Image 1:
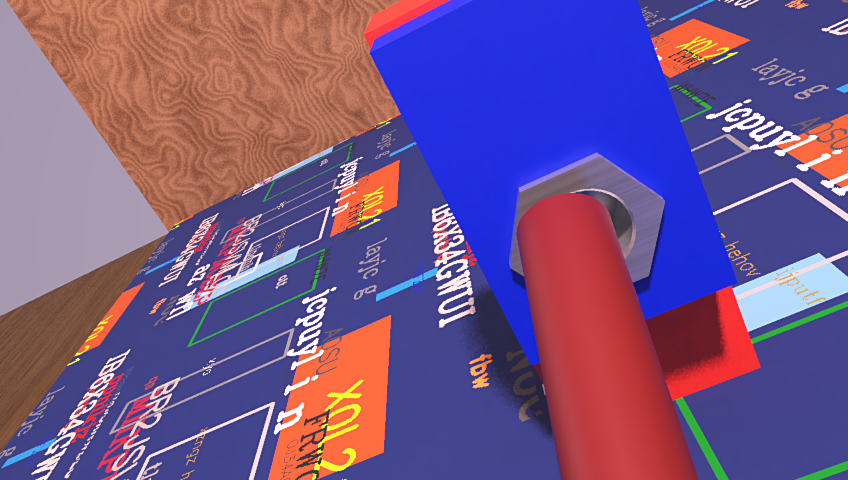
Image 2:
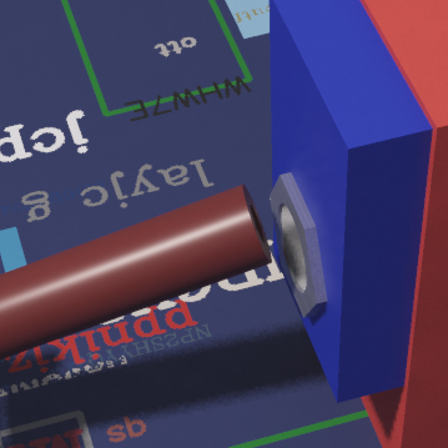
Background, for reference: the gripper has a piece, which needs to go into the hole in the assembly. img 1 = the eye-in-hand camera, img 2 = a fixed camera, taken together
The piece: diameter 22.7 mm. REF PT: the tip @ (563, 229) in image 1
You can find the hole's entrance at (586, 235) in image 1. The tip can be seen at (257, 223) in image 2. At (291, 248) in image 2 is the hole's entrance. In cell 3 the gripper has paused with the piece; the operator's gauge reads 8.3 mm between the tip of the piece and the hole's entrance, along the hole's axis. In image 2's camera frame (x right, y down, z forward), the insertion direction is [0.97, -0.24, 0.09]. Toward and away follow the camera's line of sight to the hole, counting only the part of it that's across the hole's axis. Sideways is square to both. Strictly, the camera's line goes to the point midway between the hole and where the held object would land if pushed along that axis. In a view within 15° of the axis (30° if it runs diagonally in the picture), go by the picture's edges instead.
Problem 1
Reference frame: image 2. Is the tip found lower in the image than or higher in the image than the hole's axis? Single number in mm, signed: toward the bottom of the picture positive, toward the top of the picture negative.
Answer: -8.7

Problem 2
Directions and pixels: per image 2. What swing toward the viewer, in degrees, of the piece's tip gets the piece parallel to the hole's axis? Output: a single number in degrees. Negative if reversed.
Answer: -17

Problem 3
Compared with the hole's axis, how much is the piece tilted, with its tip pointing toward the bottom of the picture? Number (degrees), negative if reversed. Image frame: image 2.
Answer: -6

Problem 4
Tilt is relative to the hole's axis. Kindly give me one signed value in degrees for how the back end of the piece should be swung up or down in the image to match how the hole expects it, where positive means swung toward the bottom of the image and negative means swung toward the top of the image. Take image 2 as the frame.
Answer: -6°
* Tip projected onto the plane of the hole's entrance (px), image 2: (286, 216)
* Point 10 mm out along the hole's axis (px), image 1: (594, 252)
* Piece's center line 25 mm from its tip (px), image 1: (583, 306)
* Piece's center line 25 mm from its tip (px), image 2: (172, 254)
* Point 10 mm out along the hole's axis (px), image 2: (257, 256)

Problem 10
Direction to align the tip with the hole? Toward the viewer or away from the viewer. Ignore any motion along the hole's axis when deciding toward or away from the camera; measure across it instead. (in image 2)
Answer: Away

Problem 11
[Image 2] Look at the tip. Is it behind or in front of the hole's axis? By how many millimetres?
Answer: In front, 3.0 mm
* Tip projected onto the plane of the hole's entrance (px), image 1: (557, 216)

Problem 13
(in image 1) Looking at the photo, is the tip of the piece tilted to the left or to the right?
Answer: To the right.

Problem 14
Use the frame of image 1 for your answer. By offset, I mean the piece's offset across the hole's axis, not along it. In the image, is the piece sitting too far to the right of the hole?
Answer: No
